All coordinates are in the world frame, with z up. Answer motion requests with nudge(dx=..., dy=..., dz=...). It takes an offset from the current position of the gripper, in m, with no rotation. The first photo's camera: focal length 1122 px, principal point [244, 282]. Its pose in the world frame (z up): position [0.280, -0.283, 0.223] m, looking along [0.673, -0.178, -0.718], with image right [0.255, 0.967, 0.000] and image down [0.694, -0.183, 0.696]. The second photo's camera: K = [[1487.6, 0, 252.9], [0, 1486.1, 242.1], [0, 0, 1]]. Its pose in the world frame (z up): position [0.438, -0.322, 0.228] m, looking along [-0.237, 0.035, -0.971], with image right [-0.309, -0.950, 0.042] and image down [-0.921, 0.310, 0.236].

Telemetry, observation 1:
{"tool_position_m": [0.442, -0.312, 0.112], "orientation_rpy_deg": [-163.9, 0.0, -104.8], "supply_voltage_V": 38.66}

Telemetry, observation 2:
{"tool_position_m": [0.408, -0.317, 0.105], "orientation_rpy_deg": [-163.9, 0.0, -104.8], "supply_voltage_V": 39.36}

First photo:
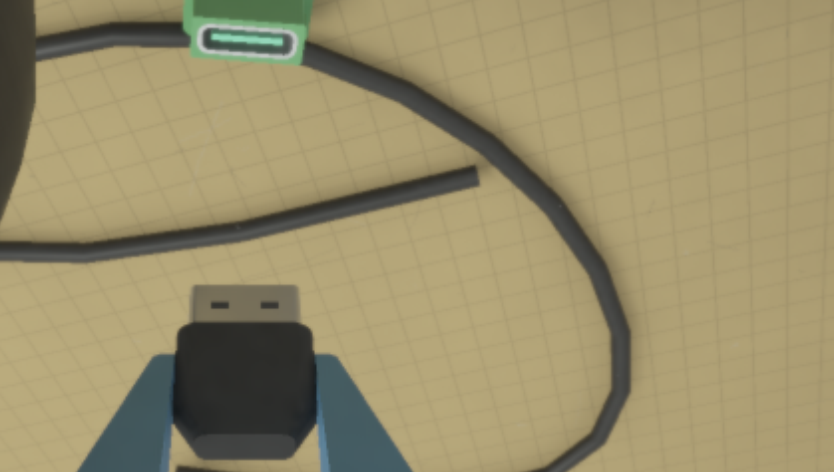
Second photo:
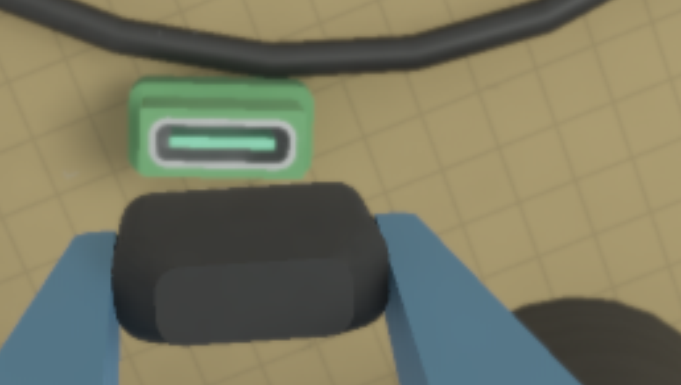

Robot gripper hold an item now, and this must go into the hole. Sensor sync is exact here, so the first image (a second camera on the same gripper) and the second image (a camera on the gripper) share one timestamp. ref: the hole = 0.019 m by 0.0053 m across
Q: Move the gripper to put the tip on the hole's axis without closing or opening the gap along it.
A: nudge(dx=-0.005, dy=0.002, dz=0.000)
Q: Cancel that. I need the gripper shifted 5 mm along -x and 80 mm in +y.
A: nudge(dx=-0.005, dy=0.080, dz=0.000)
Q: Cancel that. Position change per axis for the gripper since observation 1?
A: [-0.034, -0.005, -0.007]
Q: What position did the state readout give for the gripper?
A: [0.408, -0.317, 0.105]
